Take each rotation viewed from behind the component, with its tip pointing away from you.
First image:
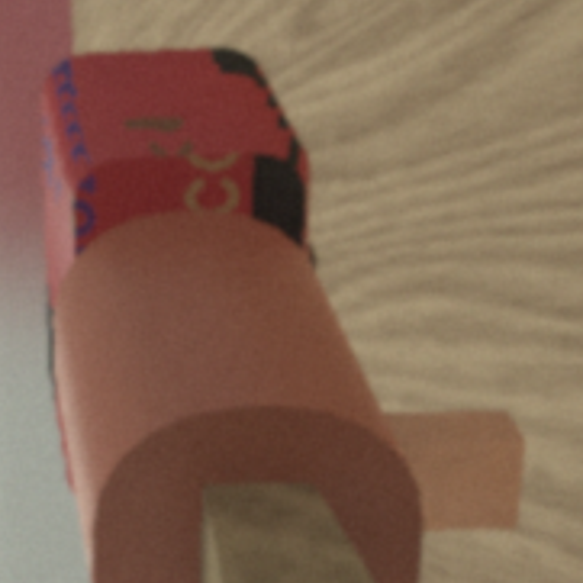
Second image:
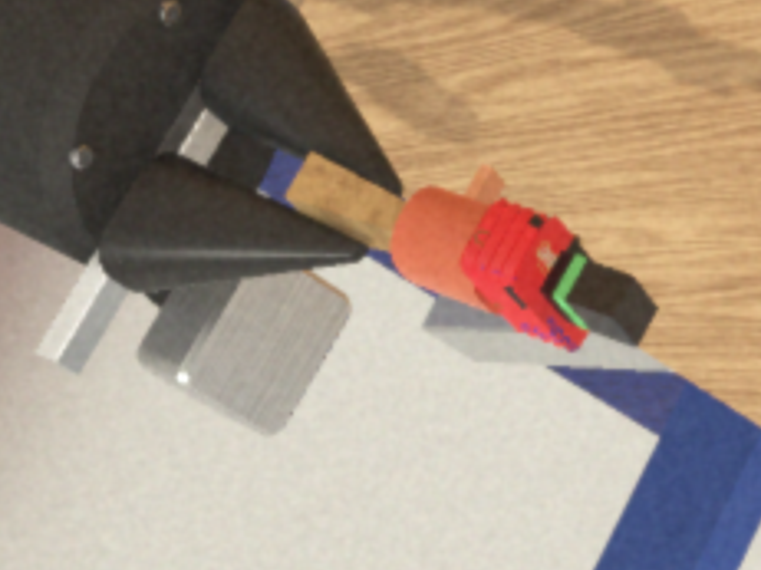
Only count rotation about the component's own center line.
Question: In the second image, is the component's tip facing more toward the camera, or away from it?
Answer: toward
